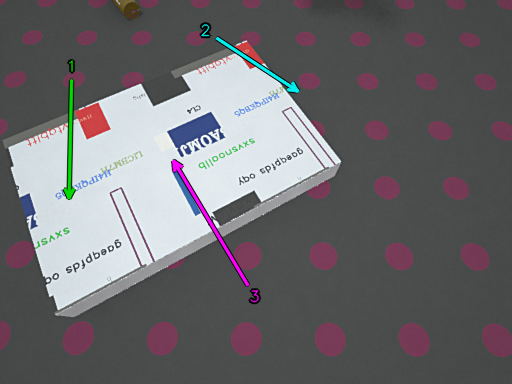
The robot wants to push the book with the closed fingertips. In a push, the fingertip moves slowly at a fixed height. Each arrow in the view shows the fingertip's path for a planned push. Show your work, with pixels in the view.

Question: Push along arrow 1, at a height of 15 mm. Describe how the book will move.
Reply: Center of mass: [173, 158]
Path: [71, 80] to [69, 197]
Looking along the push, its line passes 69 mm right of the center of mass.
Pushing on the right turns it counterclockwise.
Answer: It slides, and turns counterclockwise by about 30° (seen from above).
